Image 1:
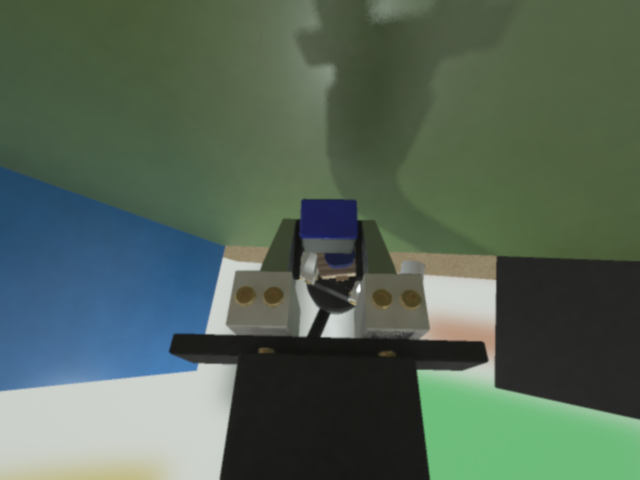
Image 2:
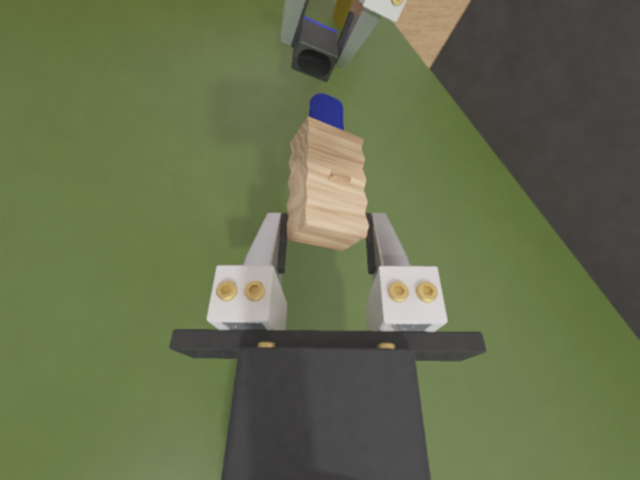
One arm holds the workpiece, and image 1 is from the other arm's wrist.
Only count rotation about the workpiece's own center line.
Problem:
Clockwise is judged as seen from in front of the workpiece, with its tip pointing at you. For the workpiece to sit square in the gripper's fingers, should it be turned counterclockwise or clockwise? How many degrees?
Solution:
30° clockwise
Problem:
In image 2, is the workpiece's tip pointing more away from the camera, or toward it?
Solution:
Away
